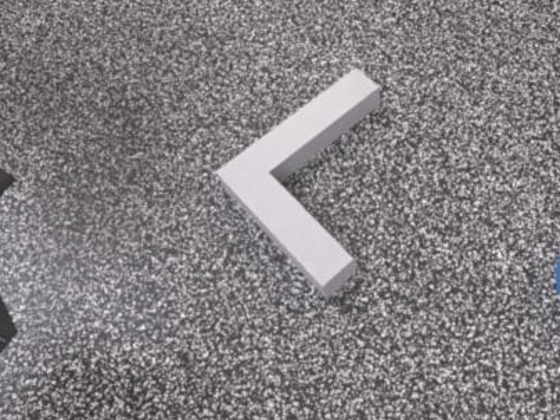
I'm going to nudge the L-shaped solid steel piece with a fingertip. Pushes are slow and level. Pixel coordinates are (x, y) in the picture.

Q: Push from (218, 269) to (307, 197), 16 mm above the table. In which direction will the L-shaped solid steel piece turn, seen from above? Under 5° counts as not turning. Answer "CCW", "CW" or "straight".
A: CCW

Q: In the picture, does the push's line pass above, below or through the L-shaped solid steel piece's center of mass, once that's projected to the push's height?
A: Below it

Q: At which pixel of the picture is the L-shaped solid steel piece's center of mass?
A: (300, 173)

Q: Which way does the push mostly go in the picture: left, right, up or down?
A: right
